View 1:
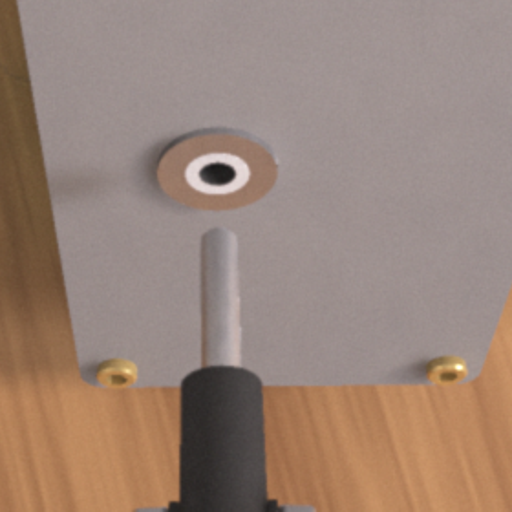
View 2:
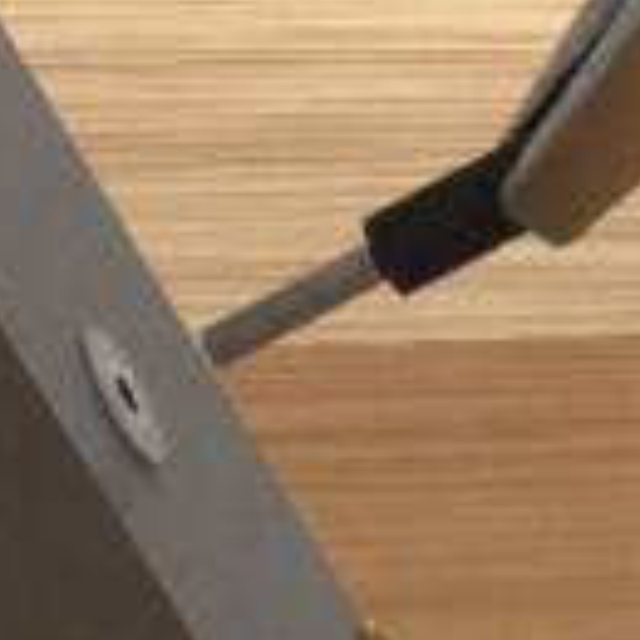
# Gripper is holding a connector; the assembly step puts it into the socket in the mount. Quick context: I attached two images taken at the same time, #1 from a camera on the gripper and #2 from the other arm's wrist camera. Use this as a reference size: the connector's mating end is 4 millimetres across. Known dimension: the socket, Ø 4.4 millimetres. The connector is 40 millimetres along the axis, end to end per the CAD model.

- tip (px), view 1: (218,235)
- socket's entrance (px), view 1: (217,174)
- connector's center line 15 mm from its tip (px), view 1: (220,358)
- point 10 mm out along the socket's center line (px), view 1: (218,245)
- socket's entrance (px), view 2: (126,394)
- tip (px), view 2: (208,350)
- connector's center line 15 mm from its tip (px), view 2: (353,273)
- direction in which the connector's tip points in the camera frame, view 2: [-0.86, 0.47, 0.18]
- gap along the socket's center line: 8.6 mm
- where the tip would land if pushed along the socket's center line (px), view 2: (126,394)
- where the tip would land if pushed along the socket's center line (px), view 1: (217,173)
